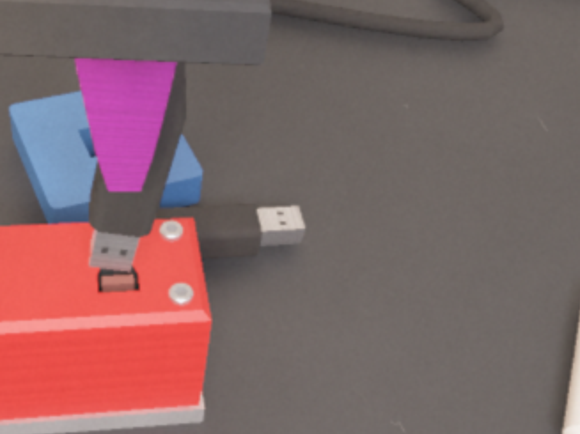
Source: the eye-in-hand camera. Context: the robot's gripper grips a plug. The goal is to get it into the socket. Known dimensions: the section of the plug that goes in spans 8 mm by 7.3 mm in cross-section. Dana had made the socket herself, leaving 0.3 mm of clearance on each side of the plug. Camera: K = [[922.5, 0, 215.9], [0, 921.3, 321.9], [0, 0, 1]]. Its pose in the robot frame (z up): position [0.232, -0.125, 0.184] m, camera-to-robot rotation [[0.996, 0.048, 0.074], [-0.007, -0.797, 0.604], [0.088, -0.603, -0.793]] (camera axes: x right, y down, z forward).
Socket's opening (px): [117, 277]
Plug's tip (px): [109, 255]
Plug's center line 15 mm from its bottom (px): [122, 203]
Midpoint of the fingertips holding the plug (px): [124, 135]
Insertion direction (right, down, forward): [-0.09, 0.60, 0.79]
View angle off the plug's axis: 40 degrees
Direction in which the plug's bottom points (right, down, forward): [-0.25, 0.57, 0.78]
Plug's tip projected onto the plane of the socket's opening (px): [109, 281]
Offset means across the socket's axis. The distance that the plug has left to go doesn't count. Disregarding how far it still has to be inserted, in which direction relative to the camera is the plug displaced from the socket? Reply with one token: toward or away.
toward
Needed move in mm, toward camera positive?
-1 mm
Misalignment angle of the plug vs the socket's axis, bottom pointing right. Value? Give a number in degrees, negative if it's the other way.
-9
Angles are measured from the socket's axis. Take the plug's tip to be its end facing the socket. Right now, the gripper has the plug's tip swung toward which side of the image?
Left
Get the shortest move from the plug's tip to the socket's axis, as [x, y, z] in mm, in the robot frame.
[1.5, 1.3, 0.0]
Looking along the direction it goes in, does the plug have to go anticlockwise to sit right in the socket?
Yes
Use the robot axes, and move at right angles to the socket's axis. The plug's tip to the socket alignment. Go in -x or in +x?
+x
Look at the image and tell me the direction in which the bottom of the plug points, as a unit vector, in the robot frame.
[-0.17, 0.02, -0.99]
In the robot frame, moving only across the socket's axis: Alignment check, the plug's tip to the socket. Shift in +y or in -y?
+y
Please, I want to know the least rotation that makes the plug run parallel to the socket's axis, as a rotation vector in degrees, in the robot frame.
[-1, -10, 0]
